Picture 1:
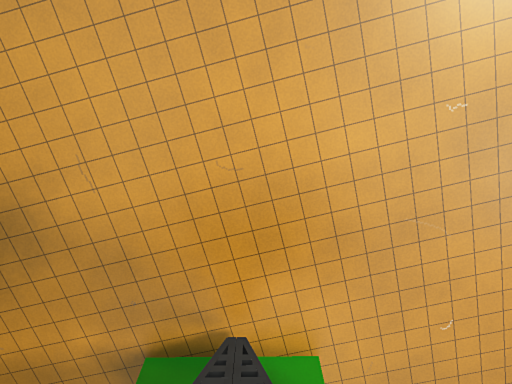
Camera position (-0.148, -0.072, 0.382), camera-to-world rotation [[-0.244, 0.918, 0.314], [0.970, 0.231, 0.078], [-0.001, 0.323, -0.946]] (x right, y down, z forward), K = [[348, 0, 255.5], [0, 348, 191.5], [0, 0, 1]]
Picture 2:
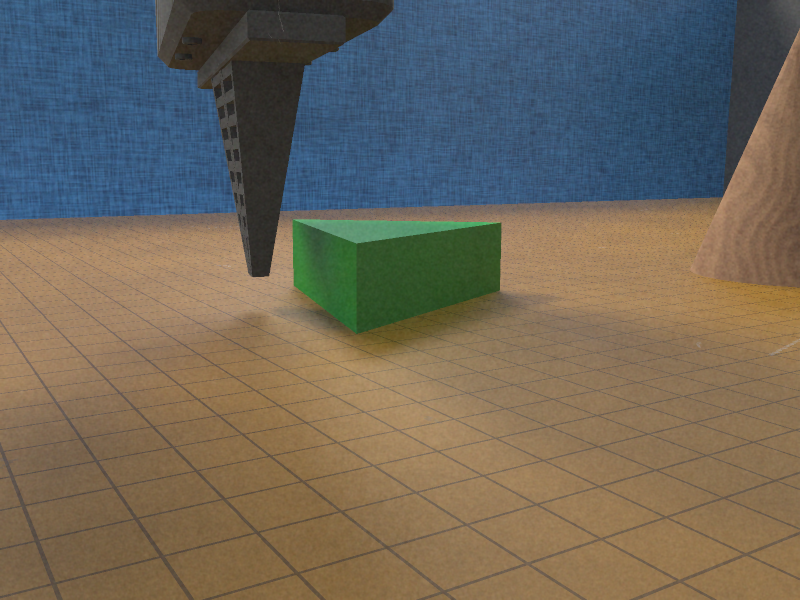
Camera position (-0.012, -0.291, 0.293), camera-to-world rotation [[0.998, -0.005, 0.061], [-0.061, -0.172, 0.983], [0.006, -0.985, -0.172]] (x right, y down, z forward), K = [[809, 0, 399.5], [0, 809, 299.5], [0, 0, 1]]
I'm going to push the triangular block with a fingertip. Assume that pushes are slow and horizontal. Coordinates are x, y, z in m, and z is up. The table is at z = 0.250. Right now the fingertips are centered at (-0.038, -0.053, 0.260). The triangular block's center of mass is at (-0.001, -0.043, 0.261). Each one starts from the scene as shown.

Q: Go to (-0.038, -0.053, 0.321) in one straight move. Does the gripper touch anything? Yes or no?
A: No

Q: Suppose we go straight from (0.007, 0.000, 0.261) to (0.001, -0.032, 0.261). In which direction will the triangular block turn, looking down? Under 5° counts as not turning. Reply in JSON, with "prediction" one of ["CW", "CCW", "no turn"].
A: {"prediction": "no turn"}

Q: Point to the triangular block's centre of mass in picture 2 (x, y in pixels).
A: (384, 263)

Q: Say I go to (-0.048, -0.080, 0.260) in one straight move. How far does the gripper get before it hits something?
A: All the way

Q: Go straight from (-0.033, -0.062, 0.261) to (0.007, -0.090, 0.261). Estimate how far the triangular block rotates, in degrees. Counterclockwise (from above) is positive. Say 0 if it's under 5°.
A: 23

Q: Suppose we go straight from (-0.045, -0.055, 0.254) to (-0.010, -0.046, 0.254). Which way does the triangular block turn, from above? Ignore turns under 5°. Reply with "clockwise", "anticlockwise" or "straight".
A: straight

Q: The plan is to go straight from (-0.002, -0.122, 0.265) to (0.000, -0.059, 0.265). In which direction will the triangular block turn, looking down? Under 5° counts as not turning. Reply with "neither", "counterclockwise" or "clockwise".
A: clockwise

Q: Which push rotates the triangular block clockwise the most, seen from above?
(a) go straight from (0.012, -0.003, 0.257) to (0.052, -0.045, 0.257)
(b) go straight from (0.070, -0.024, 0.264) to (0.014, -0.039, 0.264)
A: (a)

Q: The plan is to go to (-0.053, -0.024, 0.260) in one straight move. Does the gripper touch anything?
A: No.

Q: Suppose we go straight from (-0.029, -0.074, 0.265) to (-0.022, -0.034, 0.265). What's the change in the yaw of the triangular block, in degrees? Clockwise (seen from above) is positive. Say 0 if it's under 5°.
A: 9

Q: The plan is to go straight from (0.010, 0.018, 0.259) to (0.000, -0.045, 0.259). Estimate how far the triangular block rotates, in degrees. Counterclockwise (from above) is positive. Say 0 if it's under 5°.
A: 0

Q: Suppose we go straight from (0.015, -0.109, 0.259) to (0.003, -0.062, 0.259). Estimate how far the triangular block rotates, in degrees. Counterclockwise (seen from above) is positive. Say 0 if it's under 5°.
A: -15

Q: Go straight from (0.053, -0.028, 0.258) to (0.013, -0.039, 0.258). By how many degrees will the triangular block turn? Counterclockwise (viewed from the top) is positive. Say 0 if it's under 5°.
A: 9
